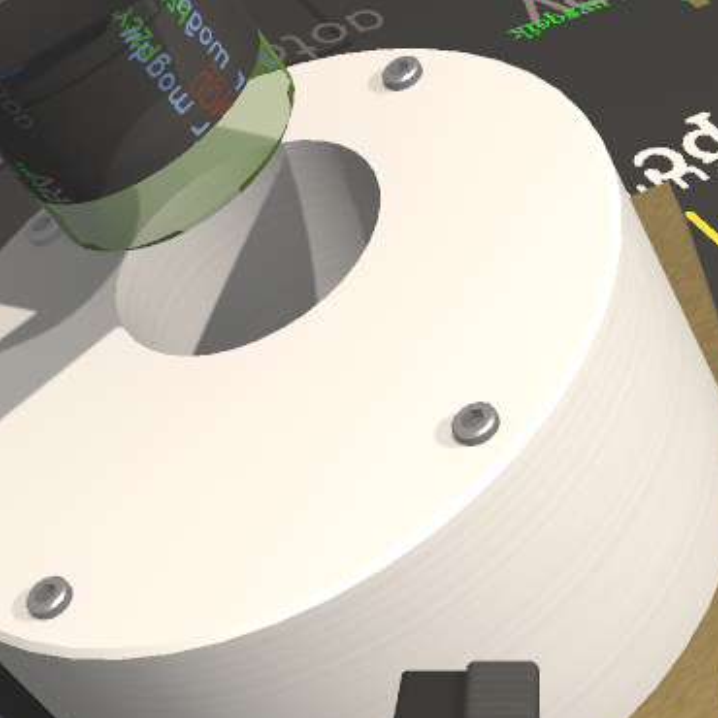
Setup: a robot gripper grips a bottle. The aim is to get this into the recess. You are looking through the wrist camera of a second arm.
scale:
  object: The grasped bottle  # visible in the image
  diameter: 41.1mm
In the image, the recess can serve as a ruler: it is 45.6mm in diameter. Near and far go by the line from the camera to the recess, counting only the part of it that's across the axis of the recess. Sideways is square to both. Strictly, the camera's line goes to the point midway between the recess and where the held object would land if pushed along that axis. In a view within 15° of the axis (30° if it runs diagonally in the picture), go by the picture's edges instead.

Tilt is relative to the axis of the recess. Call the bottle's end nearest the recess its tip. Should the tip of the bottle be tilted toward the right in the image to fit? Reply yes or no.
no
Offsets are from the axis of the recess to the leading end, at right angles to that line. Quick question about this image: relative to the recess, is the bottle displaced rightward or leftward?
It's displaced leftward.
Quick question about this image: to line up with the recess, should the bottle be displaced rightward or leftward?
It should be displaced rightward.
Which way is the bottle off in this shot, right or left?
It's off to the left.
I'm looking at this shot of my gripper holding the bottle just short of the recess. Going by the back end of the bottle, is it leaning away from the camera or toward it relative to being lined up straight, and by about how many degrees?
Away from the camera, 4.6°
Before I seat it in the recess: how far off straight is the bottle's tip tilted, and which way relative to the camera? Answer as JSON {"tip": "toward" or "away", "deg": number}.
{"tip": "toward", "deg": 4.6}
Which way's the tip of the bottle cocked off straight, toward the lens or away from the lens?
Toward
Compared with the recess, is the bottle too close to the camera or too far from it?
Too far
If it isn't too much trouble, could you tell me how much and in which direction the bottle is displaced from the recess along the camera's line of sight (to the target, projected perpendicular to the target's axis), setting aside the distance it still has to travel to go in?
2.6 mm away from the camera
